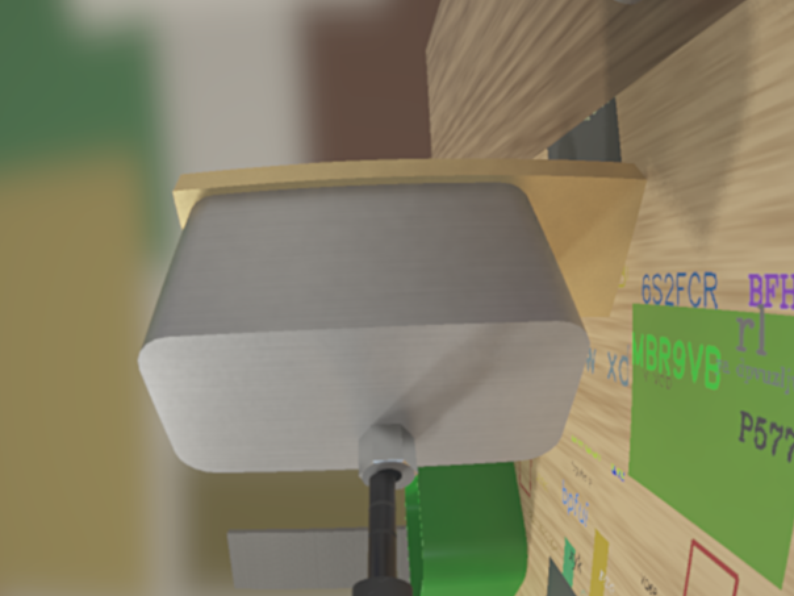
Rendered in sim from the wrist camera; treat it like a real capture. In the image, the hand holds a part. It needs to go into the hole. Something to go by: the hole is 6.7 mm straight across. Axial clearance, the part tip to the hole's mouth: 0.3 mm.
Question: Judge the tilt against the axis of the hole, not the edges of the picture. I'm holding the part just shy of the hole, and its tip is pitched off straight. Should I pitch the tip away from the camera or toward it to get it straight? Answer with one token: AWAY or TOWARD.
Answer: TOWARD
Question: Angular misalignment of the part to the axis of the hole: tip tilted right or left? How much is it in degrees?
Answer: right, 2 deg
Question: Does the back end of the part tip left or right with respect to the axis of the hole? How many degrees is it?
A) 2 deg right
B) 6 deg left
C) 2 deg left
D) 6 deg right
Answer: C
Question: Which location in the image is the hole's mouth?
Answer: [388, 476]
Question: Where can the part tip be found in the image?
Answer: [382, 477]
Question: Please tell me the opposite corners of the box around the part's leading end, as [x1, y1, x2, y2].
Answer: [372, 471, 391, 482]
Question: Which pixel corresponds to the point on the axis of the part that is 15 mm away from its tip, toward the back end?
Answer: [382, 530]
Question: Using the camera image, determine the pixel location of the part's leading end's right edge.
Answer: [391, 476]
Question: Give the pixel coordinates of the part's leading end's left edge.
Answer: [372, 477]
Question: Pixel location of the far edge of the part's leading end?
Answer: [382, 482]
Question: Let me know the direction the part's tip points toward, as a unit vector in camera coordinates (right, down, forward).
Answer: [0.02, -0.68, 0.73]
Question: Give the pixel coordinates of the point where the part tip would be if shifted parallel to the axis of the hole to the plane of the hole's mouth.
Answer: [382, 476]
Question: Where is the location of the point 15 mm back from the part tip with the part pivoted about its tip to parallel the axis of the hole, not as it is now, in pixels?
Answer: [384, 532]
